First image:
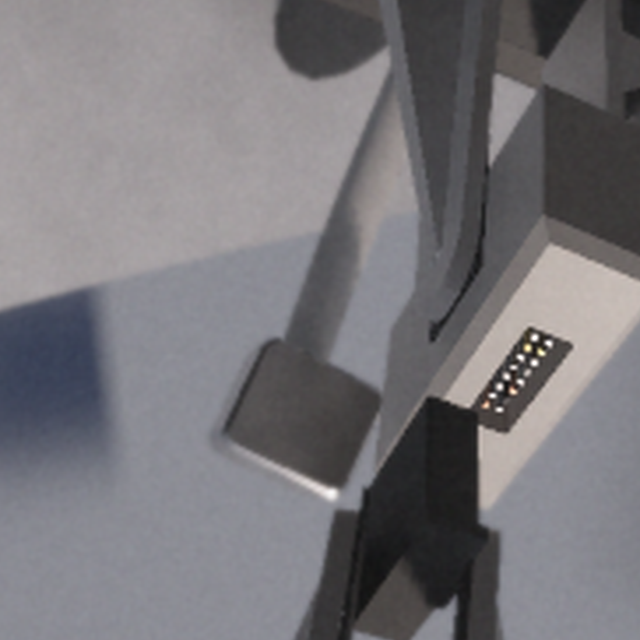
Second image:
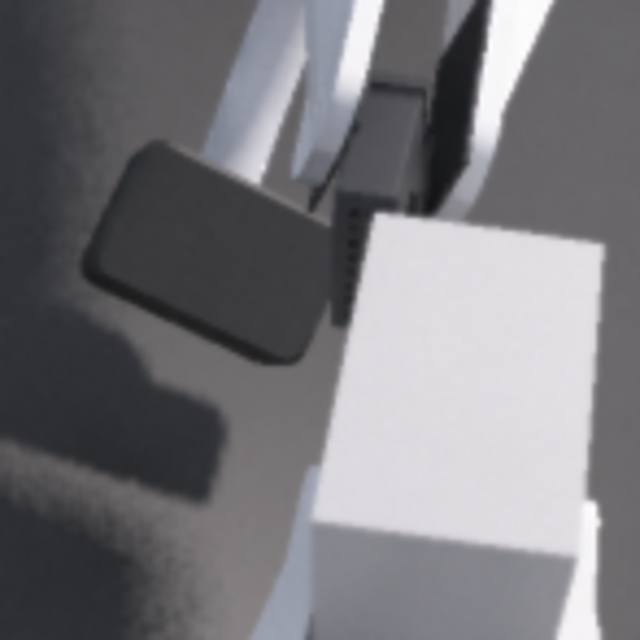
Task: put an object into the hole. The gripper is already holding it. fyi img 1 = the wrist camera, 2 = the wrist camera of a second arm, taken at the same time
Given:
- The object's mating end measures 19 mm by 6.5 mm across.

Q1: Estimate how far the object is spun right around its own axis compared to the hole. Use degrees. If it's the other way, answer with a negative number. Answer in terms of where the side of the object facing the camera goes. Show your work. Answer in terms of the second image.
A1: Across its leading end, its midline runs from [330, 262] to [393, 270]
Matched to the hole, that would run from [330, 262] to [393, 271]
So it's rolled about 1° left
Answer: -1
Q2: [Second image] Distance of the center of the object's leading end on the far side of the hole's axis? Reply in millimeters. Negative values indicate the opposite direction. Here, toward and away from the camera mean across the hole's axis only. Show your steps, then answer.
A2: The second image: leading end at [362, 266], hole at [462, 416]
The first image: leading end at [418, 454], hole at [516, 383]
Let g be the gap along the axis, d the offset away from the second image's camera, and s the offset to the right in the second image
s ≈ -12.2 mm
In the second image it looks 13.7 mm out along the axis: 0.79 g - 0.62 d - 0.03 s = 13.7
In the first image it looks -11.4 mm across the axis (right is positive): 0.39 d + 0.92 s = -11.4
Solving: g = 16.5 mm, d = -0.5 mm
Answer: -0.5
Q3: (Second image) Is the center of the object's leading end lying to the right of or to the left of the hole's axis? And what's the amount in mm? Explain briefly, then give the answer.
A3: Leading end at [362, 266], hole at [462, 416]
Gap along the axis ≈ 16.7 mm
Pushed straight in, it lands at [335, 392]
Its miss has a component of 128.9 px left
Scale that way ≈ 10.54 px/mm
Offset = 128.9 / 10.54 = 12.2 mm
Answer: Left, 12.2 mm
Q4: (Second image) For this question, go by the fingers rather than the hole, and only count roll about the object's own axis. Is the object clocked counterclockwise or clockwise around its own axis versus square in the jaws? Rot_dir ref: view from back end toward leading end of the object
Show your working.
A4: Across its leading end, its midline runs from [330, 262] to [393, 270]
Square in the fingers, that would run from [332, 254] to [391, 278]
So it's rolled about 20° clockwise
Answer: Clockwise
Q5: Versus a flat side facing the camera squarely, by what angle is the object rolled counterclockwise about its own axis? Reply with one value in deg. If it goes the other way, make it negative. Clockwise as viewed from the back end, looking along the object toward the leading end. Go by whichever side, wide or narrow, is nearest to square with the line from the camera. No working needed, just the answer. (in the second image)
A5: -9
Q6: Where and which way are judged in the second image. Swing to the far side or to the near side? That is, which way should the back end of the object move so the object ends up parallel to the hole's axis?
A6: Near side
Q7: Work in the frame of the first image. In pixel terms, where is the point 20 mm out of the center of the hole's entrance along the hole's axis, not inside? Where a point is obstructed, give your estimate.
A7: [514, 502]
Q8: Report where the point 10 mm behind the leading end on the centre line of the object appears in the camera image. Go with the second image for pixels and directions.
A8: [378, 204]
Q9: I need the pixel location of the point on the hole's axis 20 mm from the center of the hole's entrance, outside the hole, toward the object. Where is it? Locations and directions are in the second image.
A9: [483, 266]
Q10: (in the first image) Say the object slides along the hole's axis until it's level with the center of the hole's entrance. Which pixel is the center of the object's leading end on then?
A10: [427, 356]
